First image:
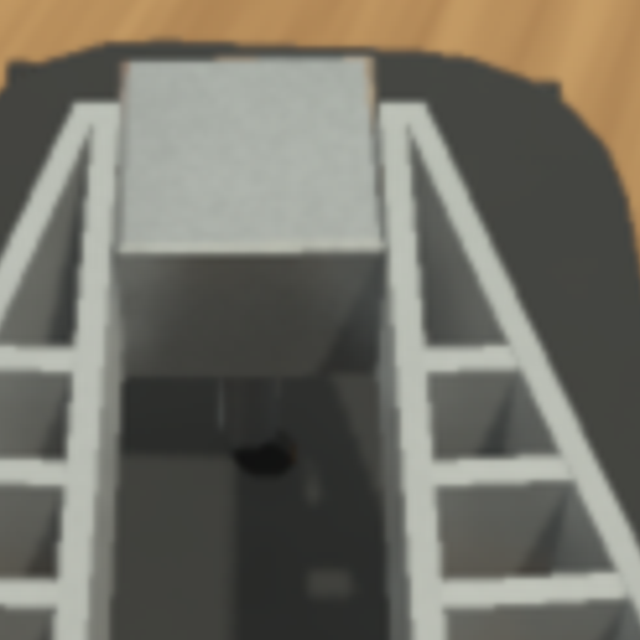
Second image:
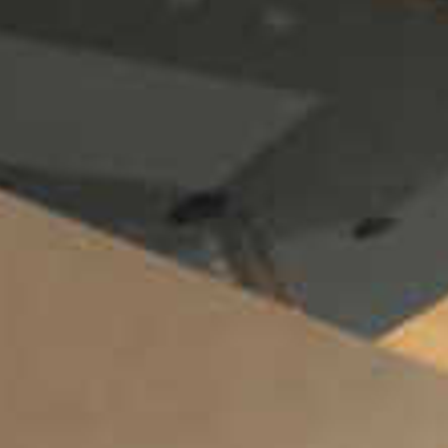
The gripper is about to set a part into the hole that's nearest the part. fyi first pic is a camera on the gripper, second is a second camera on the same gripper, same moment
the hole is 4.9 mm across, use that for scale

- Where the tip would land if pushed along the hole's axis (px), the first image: (246, 440)
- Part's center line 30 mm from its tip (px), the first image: (249, 191)
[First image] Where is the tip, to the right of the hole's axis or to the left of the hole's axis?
Left
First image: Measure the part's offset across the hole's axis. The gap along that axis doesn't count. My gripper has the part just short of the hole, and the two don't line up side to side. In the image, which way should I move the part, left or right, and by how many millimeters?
Right, 1.5 mm
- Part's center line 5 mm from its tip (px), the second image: (252, 280)
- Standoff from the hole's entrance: 2.0 mm
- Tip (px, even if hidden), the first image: (249, 427)
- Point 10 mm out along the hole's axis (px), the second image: (239, 329)
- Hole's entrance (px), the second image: (198, 208)
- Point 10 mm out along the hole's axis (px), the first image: (278, 384)
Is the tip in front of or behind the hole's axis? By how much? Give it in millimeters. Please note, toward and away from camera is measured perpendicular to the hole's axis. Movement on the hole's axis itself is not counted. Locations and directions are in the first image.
Behind, 0.8 mm
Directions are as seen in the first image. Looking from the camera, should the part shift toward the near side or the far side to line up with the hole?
Near side
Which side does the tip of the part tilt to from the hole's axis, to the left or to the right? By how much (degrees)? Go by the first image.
Right, 5.3 deg
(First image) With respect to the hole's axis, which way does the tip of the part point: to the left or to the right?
Right
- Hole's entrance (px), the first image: (264, 451)
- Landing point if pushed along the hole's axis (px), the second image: (219, 200)
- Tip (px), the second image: (227, 224)
